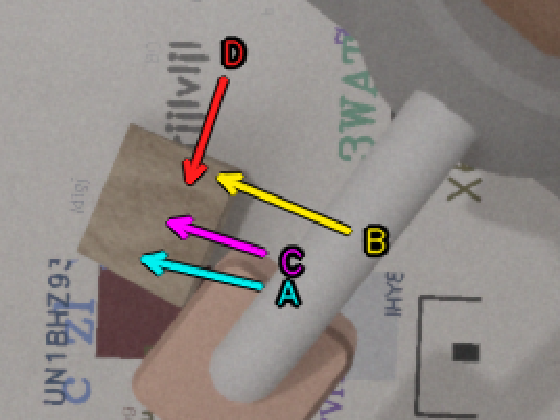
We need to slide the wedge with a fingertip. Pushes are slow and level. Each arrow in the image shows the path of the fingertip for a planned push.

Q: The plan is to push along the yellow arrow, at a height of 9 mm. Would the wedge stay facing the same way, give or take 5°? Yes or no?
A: No
